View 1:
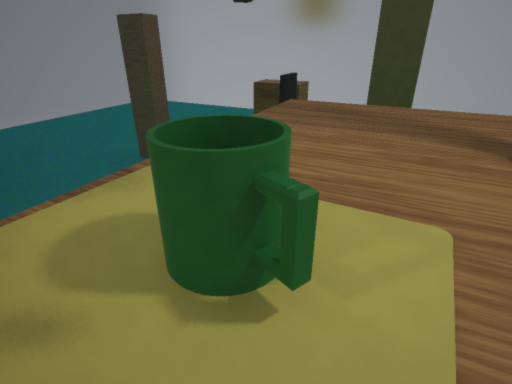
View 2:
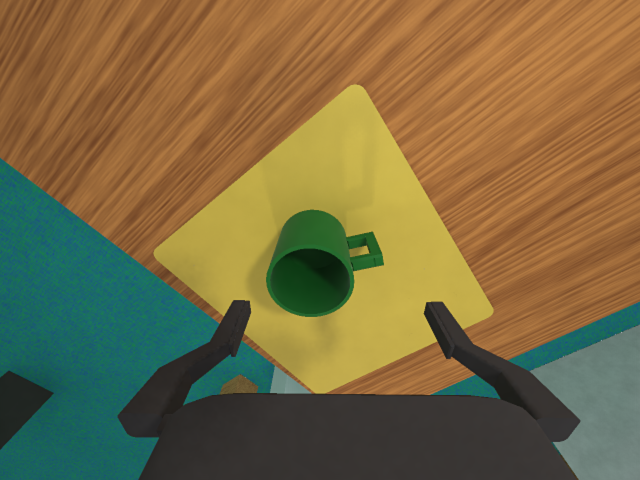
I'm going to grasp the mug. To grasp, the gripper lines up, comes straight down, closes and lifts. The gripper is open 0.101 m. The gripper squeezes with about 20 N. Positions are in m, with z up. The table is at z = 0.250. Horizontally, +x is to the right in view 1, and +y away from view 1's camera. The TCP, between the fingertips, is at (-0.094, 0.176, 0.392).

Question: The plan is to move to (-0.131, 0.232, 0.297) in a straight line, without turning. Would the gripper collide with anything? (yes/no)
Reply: yes
